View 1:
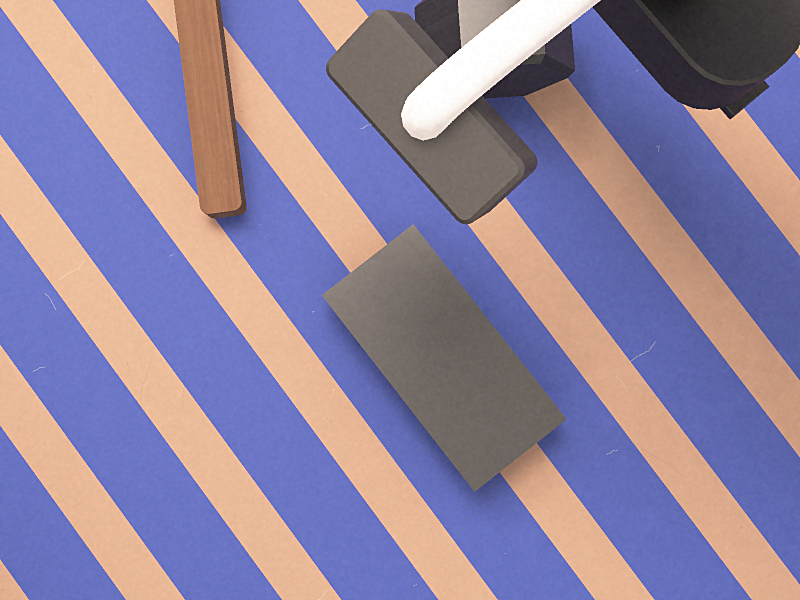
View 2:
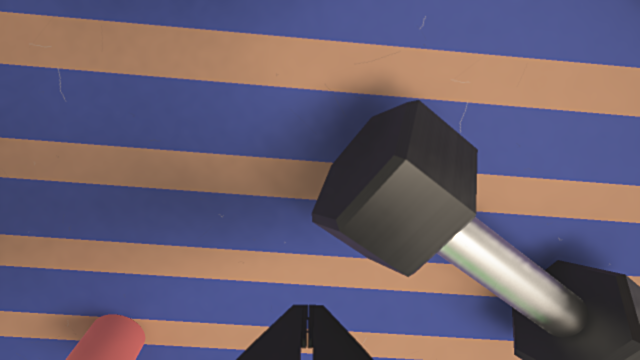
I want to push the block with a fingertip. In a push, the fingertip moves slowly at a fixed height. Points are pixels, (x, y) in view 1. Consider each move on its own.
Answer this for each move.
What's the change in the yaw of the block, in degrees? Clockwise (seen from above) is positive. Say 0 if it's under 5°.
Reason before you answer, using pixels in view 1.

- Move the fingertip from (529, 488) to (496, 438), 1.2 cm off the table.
Center of mass: (442, 357)
The line of the push goes through the center of mass.
That leaves almost no lever to turn it.
Answer: 0

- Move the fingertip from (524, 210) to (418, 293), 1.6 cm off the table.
Center of mass: (442, 357)
Looking along the push, its line passes 2.9 cm right of the center of mass.
Pushing on the right turns it counterclockwise.
Answer: -17

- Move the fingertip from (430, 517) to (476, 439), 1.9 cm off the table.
Center of mass: (442, 357)
Looking along the push, its line passes 3.2 cm right of the center of mass.
Pushing on the right turns it counterclockwise.
Answer: -15
